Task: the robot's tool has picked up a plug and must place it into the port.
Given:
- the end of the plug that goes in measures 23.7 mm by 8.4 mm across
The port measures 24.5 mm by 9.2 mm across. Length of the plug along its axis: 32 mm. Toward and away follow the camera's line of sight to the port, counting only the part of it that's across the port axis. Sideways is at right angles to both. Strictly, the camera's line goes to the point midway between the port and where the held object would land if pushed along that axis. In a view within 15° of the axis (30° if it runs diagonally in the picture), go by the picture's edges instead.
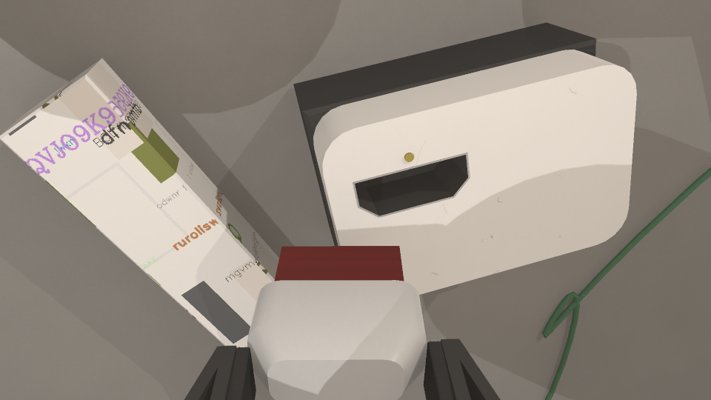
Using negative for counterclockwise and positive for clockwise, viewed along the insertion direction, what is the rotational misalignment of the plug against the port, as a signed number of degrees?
+11°

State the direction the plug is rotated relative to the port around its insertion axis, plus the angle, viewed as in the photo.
clockwise, 11°

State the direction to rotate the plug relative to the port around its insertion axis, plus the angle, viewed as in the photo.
counterclockwise, 11°

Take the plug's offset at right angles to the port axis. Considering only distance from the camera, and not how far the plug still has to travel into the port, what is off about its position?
It is too far from the camera

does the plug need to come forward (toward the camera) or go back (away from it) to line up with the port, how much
forward, 4.1 mm

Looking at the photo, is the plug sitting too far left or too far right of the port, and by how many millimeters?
Too far left, 20.5 mm

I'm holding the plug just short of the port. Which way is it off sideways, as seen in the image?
Left.

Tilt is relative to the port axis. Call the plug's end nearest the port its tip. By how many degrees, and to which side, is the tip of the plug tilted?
11° to the right

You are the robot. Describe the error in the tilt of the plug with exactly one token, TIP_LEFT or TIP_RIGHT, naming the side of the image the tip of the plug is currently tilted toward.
TIP_RIGHT
